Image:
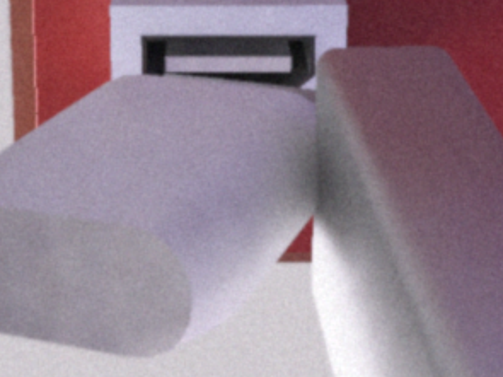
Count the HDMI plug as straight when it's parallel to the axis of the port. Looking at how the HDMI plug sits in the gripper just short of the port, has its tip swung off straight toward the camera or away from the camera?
Its tip has swung 6° away from the camera.
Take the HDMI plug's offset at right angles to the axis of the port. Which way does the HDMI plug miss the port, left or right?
right
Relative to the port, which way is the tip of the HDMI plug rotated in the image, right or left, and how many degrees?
Right, 19 degrees
